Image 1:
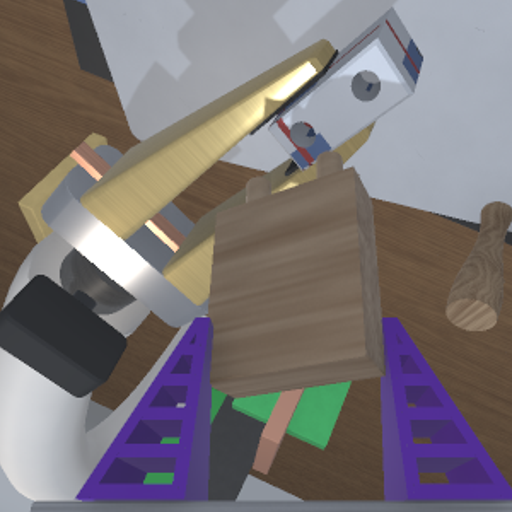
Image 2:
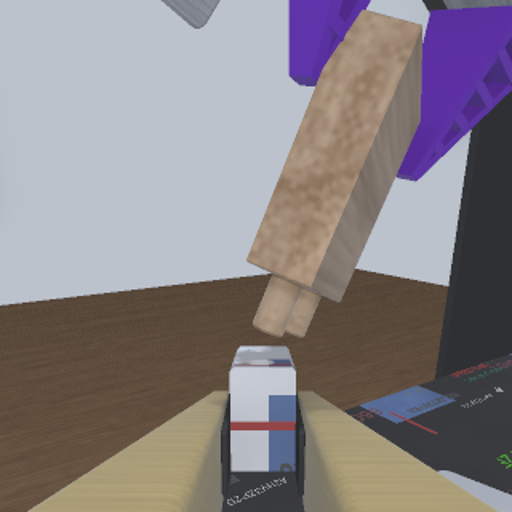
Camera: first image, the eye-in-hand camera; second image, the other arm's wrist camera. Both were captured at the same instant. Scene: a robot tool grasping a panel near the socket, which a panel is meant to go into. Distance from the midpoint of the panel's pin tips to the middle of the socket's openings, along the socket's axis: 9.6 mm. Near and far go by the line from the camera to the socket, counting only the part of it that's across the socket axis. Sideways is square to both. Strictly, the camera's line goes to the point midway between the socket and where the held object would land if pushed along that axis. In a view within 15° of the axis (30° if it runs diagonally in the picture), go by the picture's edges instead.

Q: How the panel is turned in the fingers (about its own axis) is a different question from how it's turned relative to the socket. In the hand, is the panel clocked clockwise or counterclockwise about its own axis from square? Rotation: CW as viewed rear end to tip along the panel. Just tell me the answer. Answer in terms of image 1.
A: counterclockwise
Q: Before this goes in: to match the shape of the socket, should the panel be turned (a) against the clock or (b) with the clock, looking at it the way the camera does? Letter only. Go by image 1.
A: a
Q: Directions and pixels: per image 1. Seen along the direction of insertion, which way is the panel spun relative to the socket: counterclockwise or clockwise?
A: It's spun clockwise.
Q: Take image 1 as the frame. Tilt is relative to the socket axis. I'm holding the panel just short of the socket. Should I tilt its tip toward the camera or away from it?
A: Away from the camera.
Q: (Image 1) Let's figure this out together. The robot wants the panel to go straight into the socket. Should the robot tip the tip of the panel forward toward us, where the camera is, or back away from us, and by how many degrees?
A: Back away from us, 9 degrees.
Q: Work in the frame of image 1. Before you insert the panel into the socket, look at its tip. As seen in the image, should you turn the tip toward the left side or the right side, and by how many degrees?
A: The right side, 21 degrees
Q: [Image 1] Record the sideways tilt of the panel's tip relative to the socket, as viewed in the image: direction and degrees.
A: Left, 21°
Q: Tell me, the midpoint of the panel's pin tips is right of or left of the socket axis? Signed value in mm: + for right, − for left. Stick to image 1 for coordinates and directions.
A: -2.2
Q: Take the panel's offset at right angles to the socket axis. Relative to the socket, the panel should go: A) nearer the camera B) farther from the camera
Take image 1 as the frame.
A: A
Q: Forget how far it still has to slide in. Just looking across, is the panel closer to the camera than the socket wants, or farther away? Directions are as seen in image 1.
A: farther away
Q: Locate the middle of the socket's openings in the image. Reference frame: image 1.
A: (332, 111)
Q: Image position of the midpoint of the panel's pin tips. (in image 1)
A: (293, 172)
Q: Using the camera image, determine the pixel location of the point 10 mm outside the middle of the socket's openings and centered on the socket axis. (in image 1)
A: (325, 126)
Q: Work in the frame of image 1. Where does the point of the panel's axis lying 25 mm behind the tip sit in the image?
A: (292, 233)
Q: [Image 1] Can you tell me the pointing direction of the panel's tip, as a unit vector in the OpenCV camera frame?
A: [0.00, -0.91, 0.42]
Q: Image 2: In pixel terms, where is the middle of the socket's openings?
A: (259, 355)
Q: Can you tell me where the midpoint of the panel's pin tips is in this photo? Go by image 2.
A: (279, 332)
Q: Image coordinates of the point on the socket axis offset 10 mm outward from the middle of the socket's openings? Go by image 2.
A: (259, 324)
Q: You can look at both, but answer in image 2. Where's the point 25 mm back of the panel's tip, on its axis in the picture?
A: (315, 248)
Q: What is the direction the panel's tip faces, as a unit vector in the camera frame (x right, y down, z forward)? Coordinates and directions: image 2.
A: [-0.39, 0.90, 0.18]
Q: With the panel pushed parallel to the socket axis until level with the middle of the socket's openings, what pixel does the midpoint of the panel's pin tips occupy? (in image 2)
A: (279, 365)
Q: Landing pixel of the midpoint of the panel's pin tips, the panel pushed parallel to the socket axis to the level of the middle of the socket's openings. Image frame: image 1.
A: (300, 157)
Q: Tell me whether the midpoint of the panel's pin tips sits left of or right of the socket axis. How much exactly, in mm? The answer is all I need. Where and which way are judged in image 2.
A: 6.0 mm right
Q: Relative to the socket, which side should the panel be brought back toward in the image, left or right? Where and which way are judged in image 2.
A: Left
